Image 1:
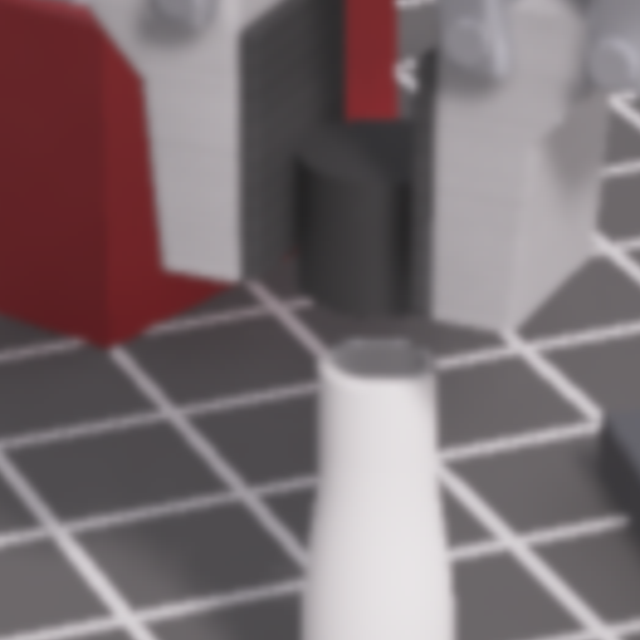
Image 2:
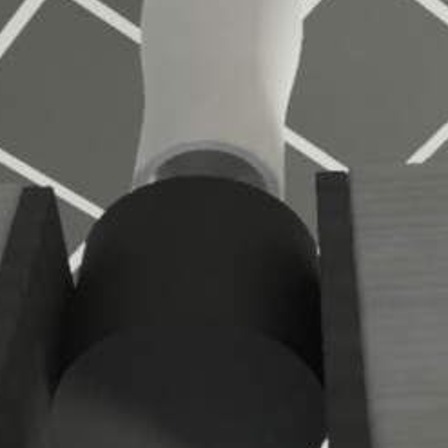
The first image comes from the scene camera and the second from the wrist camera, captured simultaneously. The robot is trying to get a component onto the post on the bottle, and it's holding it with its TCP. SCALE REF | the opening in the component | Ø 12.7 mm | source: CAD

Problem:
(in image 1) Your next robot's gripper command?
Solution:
It's lined up and straight, so push it straight on.
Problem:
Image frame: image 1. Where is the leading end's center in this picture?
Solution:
[379, 284]
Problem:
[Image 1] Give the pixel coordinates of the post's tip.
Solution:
[378, 361]
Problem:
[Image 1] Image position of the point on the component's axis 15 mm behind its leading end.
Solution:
[381, 150]
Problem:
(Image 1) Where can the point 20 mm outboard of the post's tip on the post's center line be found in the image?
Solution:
[379, 185]
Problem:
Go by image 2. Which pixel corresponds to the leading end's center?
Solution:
[201, 269]
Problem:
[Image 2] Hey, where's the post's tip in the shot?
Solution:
[207, 201]
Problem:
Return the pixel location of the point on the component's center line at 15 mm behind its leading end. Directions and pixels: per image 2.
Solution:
[191, 420]
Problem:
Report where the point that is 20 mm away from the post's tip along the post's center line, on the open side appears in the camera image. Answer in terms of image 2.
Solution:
[193, 380]
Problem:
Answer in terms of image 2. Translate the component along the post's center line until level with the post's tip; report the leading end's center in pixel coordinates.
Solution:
[207, 199]
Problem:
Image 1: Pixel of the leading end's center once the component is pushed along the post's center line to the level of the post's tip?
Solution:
[378, 361]
